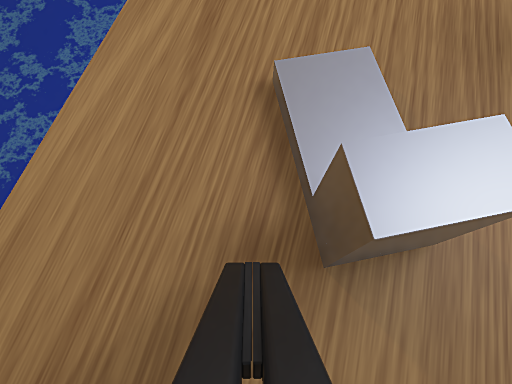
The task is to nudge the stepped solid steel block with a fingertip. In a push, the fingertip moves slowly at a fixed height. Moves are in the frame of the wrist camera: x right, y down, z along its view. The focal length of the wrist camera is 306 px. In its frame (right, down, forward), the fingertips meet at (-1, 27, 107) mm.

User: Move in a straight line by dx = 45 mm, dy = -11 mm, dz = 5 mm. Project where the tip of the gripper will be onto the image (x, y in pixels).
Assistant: (376, 235)

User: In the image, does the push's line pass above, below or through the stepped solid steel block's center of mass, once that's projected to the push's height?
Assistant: Below it

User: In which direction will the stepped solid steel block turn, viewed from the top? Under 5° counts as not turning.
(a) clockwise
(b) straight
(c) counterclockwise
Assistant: c

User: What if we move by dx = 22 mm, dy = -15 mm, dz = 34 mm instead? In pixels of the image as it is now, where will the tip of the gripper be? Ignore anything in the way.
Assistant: (300, 217)

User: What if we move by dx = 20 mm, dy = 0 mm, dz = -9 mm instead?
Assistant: (315, 275)

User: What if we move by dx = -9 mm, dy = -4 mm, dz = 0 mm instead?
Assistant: (227, 255)

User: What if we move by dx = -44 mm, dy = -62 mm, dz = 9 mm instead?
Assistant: (137, 99)

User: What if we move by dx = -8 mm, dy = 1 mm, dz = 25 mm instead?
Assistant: (235, 256)

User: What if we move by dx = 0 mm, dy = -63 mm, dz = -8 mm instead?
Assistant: (252, 80)
